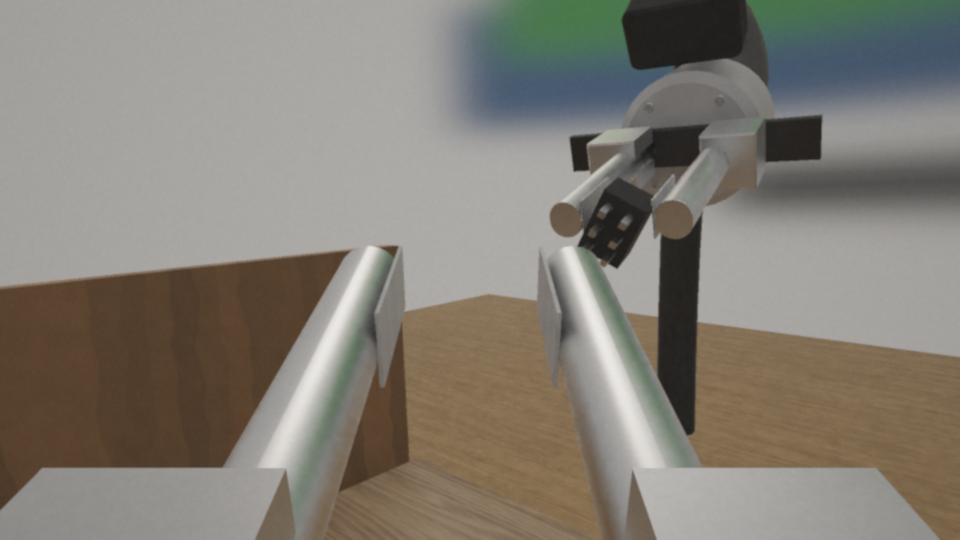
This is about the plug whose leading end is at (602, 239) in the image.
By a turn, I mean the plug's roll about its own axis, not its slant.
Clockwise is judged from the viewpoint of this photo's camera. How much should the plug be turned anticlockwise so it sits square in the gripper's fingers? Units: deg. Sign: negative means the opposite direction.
31
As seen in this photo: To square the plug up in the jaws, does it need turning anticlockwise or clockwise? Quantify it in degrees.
Anticlockwise, 31°
